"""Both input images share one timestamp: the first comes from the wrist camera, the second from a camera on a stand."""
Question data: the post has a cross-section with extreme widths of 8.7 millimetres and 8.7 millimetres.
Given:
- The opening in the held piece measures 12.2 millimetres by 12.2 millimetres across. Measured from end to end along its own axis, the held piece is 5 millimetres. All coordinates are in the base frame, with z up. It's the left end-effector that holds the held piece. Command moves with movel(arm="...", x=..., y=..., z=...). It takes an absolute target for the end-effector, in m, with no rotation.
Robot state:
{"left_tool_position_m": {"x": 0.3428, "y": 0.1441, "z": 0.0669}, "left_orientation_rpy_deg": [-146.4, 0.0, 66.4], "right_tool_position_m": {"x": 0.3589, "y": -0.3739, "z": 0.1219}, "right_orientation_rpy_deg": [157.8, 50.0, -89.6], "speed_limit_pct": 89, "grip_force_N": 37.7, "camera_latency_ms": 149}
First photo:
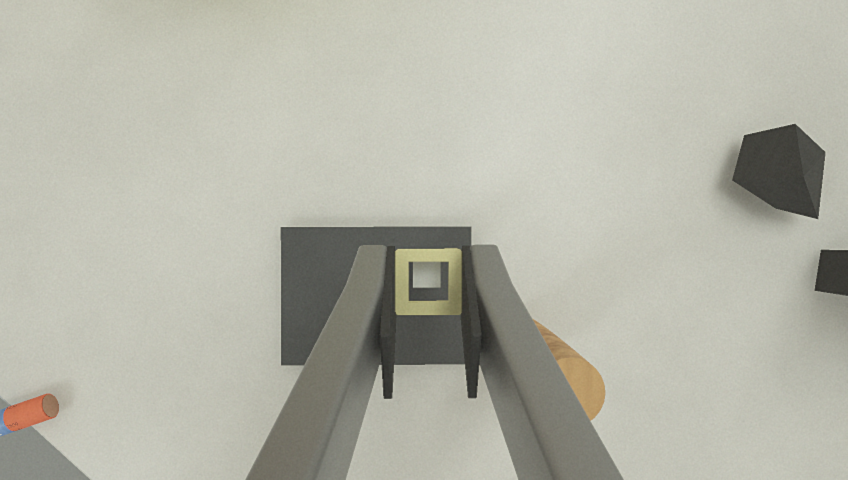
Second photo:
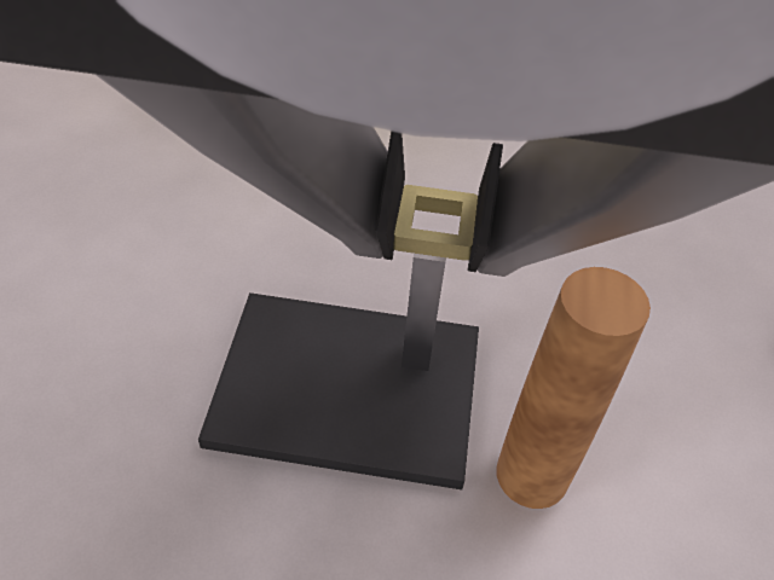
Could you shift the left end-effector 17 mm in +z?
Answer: movel(arm="left", x=0.3428, y=0.1441, z=0.0839)
